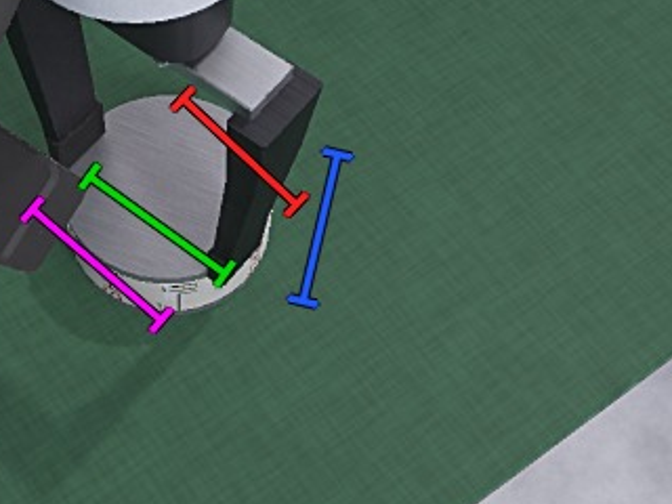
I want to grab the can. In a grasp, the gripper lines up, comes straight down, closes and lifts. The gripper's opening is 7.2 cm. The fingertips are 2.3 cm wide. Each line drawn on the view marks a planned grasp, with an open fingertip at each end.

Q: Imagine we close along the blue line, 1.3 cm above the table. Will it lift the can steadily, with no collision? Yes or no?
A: No
